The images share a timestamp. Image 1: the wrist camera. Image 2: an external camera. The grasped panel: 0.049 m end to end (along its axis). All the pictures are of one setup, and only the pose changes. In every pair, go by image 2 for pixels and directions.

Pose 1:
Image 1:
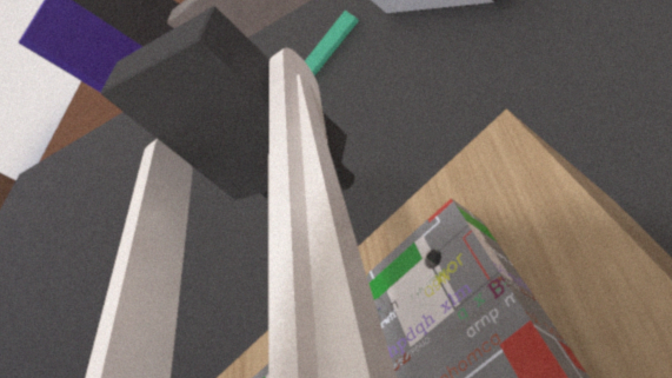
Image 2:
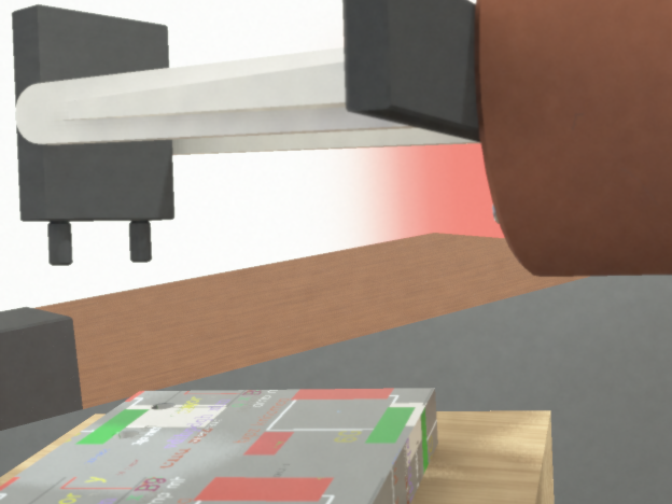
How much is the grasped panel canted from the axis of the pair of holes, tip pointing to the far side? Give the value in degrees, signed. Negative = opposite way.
-7
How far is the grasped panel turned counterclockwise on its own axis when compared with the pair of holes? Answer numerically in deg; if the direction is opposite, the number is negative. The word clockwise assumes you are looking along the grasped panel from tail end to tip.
-30
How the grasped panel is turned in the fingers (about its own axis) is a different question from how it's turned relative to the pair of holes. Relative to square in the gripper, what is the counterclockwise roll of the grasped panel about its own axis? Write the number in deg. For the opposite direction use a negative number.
-19
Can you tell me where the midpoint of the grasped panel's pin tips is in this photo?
(102, 264)

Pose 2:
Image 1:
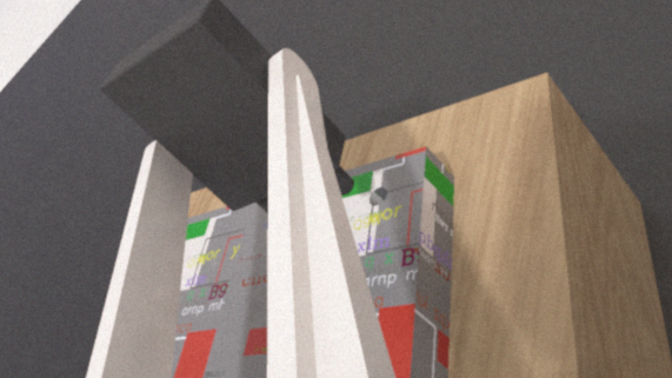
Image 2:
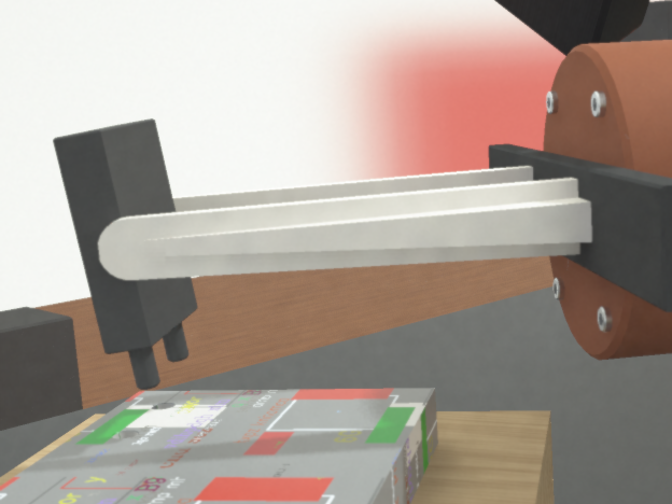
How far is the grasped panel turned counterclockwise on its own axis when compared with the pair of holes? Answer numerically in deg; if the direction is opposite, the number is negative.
4
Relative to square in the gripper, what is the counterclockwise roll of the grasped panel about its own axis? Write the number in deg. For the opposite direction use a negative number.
-13
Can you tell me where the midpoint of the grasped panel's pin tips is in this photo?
(164, 372)

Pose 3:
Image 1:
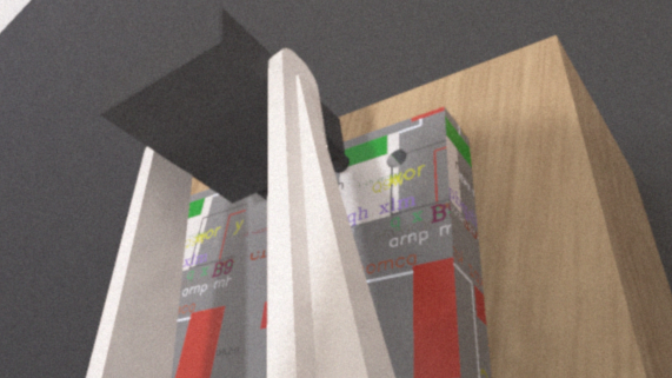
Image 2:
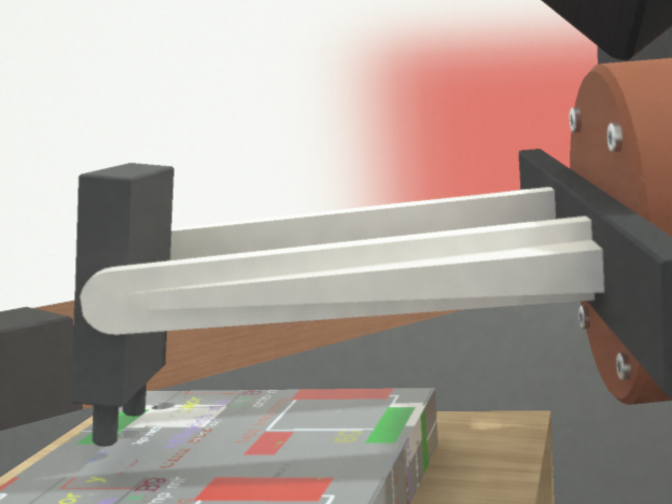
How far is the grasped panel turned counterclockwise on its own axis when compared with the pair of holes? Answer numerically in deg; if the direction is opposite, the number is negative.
8
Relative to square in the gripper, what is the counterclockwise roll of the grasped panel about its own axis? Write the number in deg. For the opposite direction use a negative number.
-5
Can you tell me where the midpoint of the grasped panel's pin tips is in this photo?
(119, 428)

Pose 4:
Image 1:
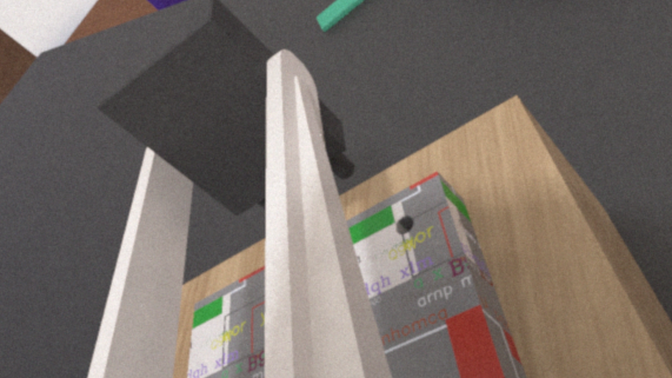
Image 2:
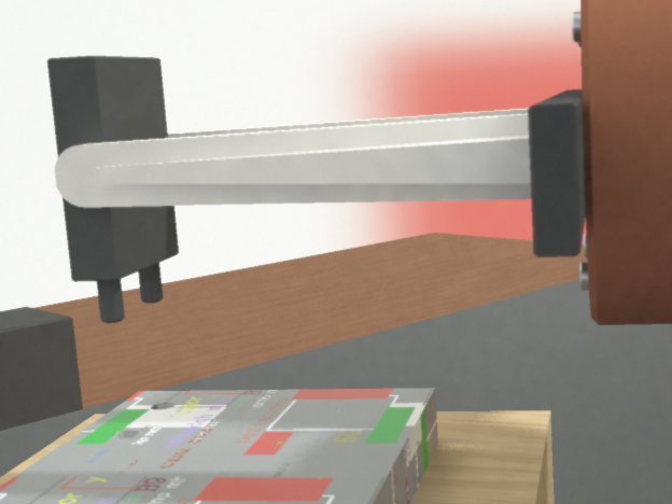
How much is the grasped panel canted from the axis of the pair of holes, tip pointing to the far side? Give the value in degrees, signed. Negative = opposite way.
0
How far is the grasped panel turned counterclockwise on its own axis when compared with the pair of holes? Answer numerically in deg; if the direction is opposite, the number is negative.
0
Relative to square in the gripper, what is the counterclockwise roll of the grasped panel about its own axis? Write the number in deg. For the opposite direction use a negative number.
0
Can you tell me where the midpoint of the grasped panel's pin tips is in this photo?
(133, 311)
